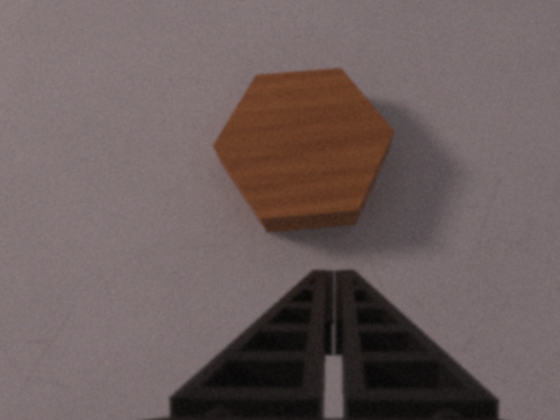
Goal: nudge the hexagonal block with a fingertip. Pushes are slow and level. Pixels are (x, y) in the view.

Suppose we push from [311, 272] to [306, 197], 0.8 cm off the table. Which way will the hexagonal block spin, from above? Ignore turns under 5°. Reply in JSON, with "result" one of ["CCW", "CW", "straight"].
{"result": "straight"}
